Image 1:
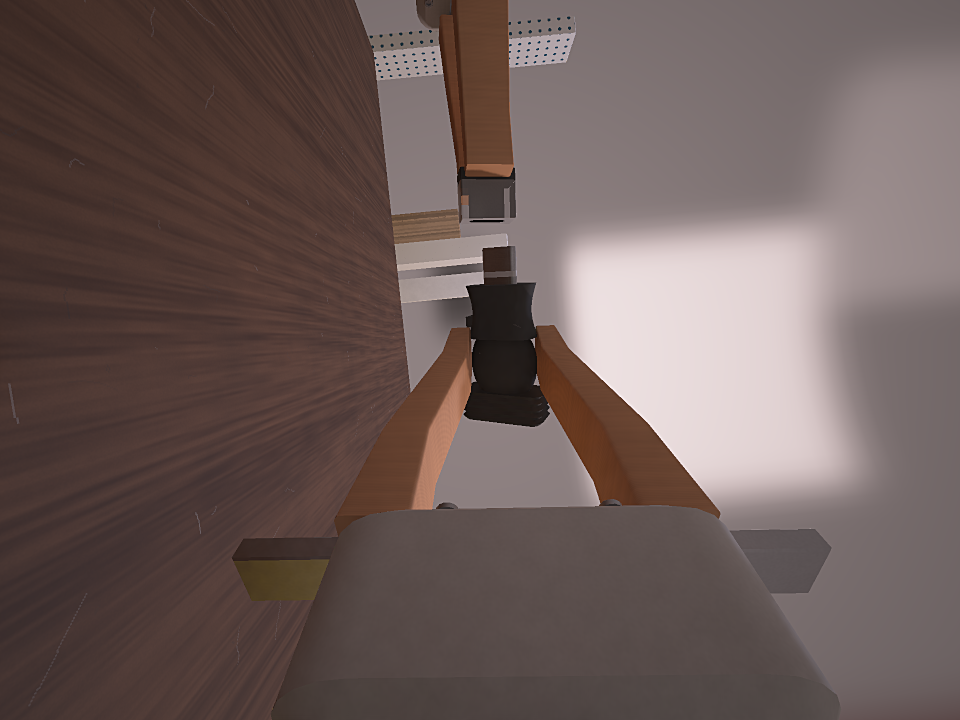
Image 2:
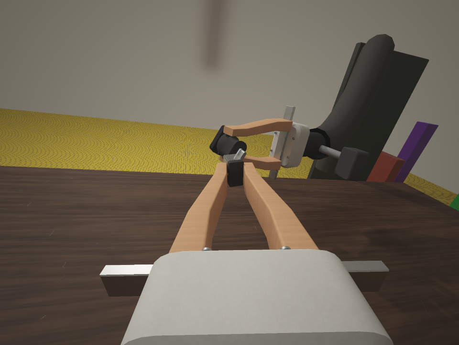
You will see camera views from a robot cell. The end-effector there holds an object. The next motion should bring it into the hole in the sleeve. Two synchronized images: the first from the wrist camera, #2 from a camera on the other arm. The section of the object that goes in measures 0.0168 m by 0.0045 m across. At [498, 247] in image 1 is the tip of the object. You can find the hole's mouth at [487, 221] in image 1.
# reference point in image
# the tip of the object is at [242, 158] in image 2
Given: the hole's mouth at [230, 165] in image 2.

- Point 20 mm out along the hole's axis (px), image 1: [488, 261]
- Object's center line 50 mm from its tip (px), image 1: [503, 350]
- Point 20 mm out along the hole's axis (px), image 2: [225, 159]
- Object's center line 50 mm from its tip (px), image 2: [227, 145]
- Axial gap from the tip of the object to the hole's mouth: 16 mm
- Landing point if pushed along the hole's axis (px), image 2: [246, 162]
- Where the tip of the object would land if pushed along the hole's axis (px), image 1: [497, 212]
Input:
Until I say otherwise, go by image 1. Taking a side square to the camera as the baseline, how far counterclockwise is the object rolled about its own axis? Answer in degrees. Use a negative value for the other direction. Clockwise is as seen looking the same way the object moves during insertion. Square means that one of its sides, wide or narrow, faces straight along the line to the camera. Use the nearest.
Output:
22
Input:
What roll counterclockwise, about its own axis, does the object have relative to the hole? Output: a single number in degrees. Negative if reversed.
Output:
35
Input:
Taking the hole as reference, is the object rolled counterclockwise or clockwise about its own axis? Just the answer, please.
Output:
Counterclockwise
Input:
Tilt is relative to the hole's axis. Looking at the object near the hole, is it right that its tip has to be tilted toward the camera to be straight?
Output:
No
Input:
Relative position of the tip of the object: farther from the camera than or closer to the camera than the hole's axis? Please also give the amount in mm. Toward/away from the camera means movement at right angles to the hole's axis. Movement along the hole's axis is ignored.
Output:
Closer, 20 mm
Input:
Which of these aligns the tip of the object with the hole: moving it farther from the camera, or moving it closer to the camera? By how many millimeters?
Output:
Farther, 20 mm
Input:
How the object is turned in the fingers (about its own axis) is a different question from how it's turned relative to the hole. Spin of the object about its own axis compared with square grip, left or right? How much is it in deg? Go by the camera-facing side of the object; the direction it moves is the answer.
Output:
Left, 24 degrees
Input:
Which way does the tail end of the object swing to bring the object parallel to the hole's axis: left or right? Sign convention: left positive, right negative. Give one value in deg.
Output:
1
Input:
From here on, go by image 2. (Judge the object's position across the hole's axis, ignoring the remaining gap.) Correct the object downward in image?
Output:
Yes
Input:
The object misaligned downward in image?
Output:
No
